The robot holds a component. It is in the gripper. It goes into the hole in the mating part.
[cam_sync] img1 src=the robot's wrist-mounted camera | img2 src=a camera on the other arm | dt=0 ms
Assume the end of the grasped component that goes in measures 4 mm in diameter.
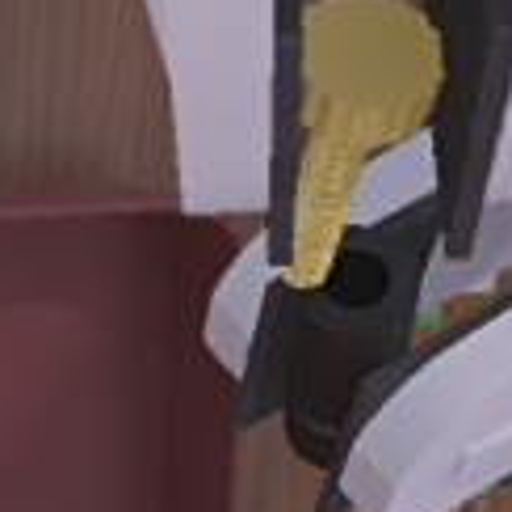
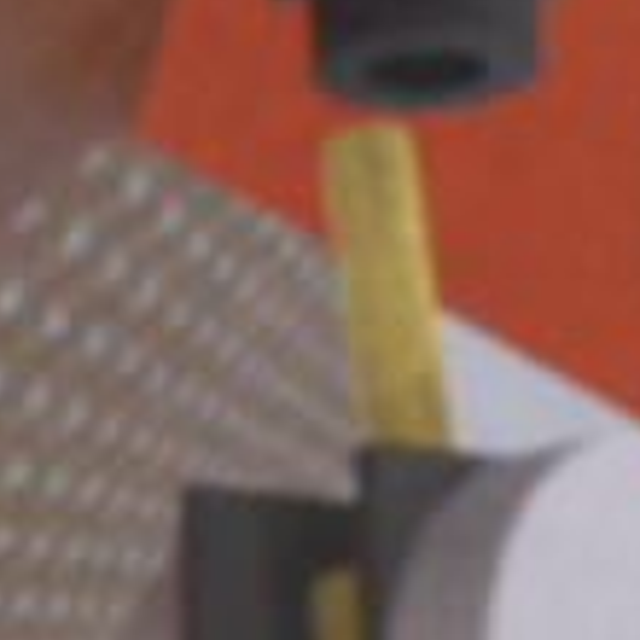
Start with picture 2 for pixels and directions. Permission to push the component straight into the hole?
Not yet. Tilt the component's rear end 6° to the left and 6° further from the camera, pivoting on its tip. Shift the component 2.8 mm to the right and 3.0 mm nearer to the camera. Then push it straight in.
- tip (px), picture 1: (301,266)
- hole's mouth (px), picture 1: (355,278)
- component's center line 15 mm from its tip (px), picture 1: (342,134)
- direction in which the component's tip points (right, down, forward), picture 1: [-0.09, 0.46, 0.88]
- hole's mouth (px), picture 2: (425,73)
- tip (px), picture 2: (364,142)
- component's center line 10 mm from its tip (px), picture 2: (396,357)
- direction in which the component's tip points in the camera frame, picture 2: [-0.10, -0.93, 0.37]
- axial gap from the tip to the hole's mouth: 1.9 mm
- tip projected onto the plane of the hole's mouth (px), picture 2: (362,101)
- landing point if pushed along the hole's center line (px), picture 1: (300,280)
